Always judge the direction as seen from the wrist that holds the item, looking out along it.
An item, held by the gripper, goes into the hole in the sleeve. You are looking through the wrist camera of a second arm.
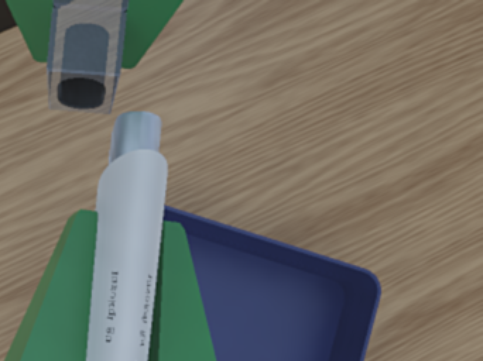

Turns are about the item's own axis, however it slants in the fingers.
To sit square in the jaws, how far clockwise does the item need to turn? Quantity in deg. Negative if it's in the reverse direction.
15

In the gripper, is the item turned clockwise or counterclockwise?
counterclockwise
